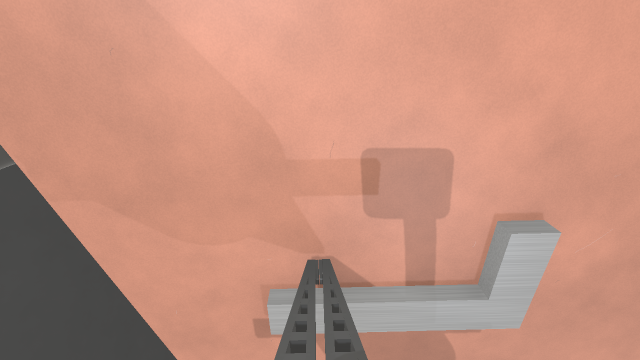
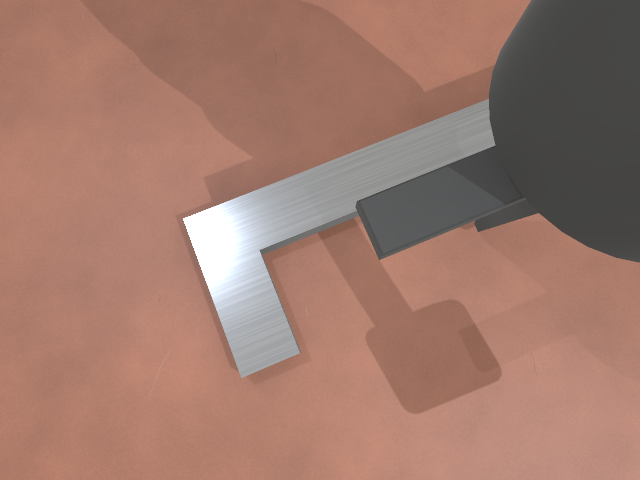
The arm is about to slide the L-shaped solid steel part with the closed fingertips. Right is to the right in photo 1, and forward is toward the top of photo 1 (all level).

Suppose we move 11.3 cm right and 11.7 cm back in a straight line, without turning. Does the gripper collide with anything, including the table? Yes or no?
Yes
